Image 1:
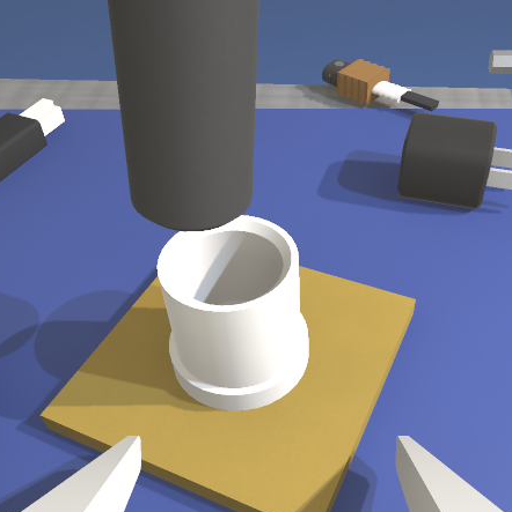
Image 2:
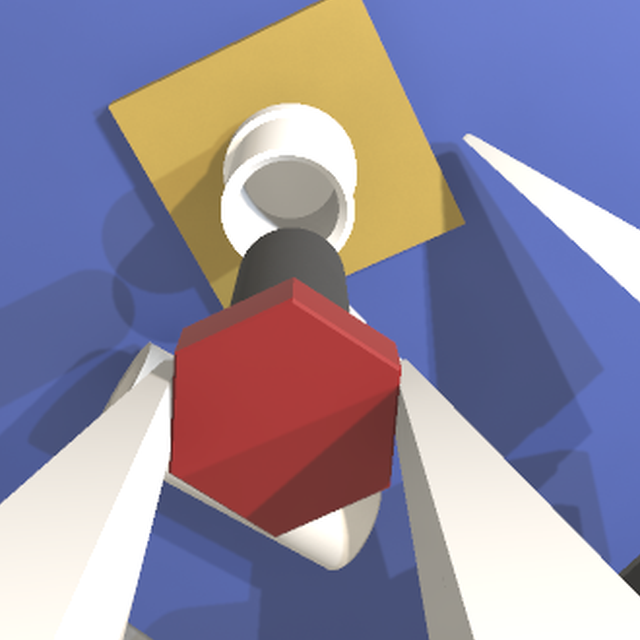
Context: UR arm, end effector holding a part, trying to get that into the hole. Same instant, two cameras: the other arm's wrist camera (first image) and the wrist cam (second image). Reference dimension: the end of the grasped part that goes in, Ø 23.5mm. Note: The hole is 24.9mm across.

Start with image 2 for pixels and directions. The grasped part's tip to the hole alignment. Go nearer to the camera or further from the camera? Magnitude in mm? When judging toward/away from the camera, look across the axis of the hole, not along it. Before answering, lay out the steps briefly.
Image 2: tip at (291, 276), hole at (287, 212)
Image 1: tip at (192, 202), hole at (228, 259)
Let g be the gap along the axis, d the offset away from image 2's camera, and s the offset to the right in image 2
s ≈ 1.7 mm
In image 2 it looks 14.1 mm out along the axis: 0.37 g + 0.93 d - 0.01 s = 14.1
In image 1 it looks 12.0 mm out along the axis: 0.74 g - 0.31 d - 0.6 s = 12.0
Solving: g = 20.5 mm, d = 7.0 mm
=> 7.0 mm nearer
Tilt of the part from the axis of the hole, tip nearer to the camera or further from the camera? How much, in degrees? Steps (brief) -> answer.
Tip at (291, 276)
50 mm back along its center line: (286, 374)
If it were straight, that would be at (286, 409)
The difference has a component of 33.5 px nearer to the camera
At about 5.25 px/mm, that's 33.5 / 5.25 = 6.4 mm
Its back end leans asin(6.4 / 50) = 7° that way, so its tip points further from the camera
=> 7 degrees further
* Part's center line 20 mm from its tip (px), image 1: (188, 107)
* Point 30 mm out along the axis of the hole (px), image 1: (212, 145)
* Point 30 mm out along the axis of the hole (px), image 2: (284, 265)
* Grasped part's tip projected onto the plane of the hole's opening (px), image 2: (293, 239)
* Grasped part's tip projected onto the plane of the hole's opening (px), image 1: (205, 276)
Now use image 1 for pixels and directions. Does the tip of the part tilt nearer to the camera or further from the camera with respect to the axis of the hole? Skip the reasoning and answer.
Nearer
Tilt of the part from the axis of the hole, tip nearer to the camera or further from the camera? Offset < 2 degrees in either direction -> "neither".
Nearer
